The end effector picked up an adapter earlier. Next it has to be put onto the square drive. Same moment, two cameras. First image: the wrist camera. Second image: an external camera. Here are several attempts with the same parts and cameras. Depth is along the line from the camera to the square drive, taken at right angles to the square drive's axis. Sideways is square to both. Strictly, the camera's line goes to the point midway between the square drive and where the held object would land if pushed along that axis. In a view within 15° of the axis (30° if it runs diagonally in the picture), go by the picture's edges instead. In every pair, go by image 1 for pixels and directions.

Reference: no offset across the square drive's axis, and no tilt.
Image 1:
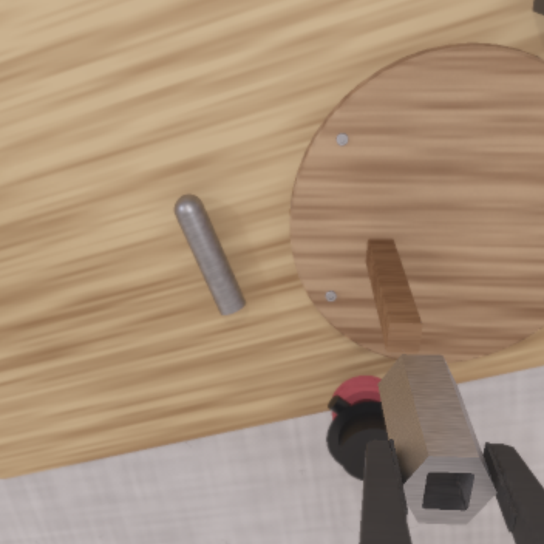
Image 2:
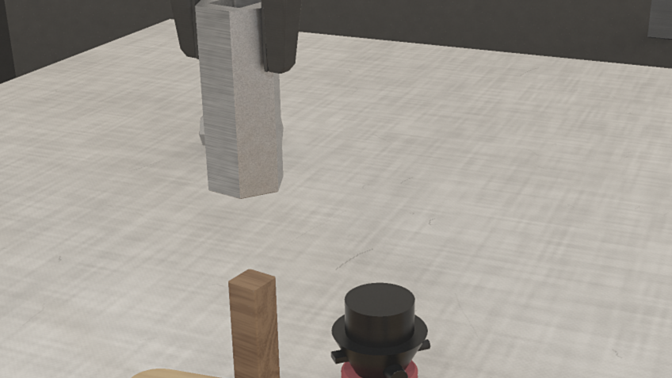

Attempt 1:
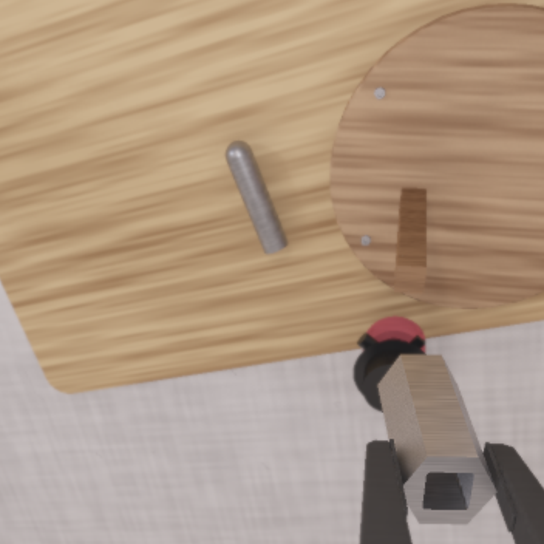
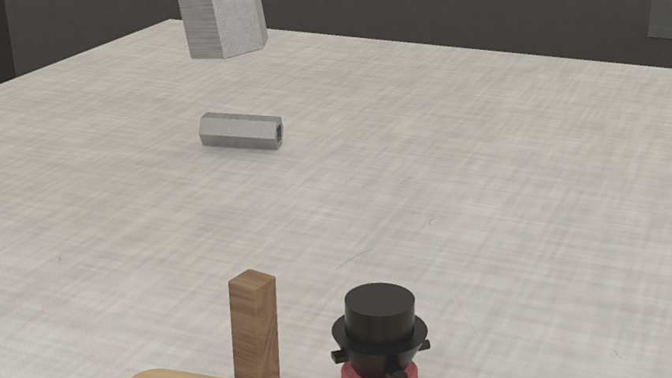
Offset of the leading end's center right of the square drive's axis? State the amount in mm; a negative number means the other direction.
2.7
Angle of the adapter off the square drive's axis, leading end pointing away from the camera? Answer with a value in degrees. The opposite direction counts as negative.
3.0
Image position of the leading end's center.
(417, 384)
